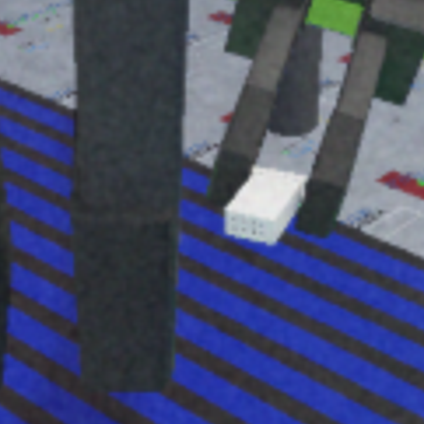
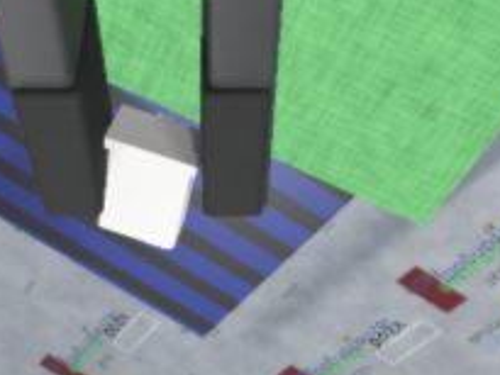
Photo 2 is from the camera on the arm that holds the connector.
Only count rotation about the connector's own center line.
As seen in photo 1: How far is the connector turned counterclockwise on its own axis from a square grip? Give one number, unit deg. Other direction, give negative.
15
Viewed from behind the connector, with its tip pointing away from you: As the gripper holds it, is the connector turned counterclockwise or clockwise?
clockwise
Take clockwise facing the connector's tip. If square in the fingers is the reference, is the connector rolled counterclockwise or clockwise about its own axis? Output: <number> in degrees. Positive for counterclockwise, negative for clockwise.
15
